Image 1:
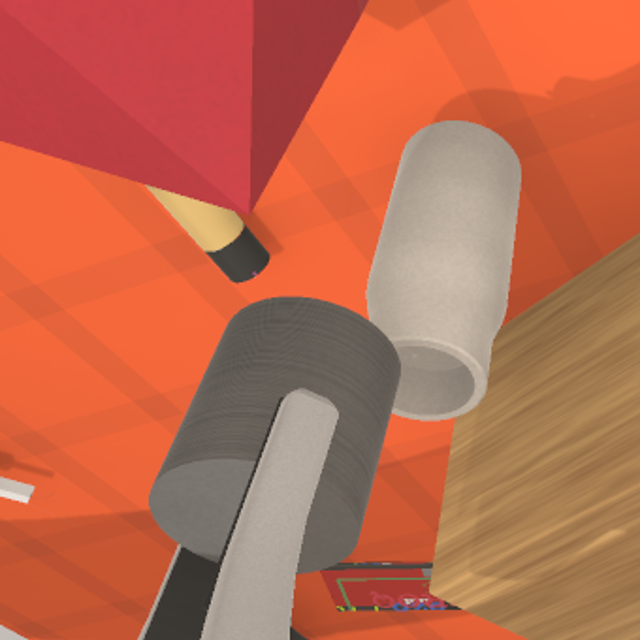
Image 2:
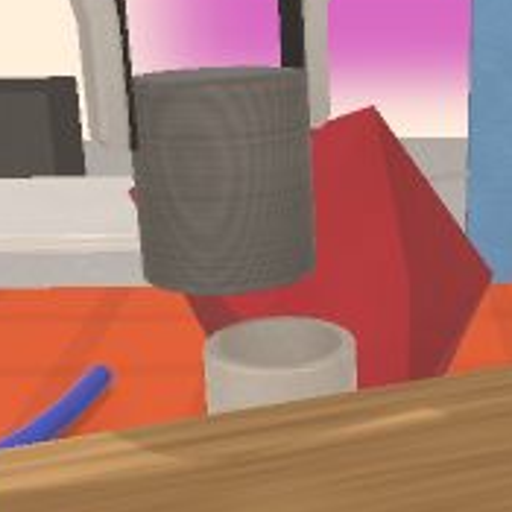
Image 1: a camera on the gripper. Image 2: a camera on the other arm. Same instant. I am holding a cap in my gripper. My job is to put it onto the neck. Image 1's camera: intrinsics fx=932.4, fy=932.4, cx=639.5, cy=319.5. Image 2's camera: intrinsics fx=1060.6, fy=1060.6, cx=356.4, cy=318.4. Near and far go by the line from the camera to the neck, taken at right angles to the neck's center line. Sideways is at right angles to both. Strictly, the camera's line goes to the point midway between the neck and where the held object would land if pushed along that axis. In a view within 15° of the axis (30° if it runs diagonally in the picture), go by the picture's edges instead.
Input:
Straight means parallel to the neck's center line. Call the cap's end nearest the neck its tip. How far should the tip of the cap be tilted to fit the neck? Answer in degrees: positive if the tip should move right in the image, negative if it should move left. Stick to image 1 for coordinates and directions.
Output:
-1.9°
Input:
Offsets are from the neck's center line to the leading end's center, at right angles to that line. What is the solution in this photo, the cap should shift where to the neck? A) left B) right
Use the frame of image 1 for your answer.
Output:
B
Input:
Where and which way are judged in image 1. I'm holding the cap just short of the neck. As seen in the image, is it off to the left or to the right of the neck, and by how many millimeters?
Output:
To the left, 18 mm
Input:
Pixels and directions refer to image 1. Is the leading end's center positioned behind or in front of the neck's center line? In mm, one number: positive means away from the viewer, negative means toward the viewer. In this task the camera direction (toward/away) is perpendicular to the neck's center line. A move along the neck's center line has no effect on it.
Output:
-7
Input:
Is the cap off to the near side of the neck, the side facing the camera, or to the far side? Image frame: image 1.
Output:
near
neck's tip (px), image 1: (421, 382)
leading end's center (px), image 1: (314, 358)
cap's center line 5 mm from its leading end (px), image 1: (305, 381)
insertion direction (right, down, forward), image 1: [-0.02, -0.71, 0.70]
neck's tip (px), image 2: (279, 341)
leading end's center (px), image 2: (230, 269)
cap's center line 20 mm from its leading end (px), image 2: (221, 144)
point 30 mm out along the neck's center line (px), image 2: (271, 137)
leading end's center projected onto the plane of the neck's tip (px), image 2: (232, 303)
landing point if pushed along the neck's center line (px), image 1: (321, 332)
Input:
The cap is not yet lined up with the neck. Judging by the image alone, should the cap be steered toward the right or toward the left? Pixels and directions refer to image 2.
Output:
Toward the right
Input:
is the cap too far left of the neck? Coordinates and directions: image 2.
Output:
yes
